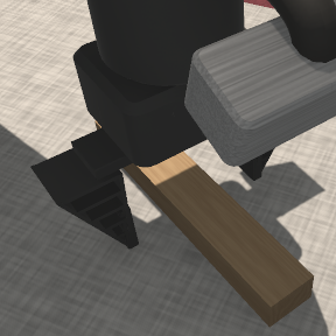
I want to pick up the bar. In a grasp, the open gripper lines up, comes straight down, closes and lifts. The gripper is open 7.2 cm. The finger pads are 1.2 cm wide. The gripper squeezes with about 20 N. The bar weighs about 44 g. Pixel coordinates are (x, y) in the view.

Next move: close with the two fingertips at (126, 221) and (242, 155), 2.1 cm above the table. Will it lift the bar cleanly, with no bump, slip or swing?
No.
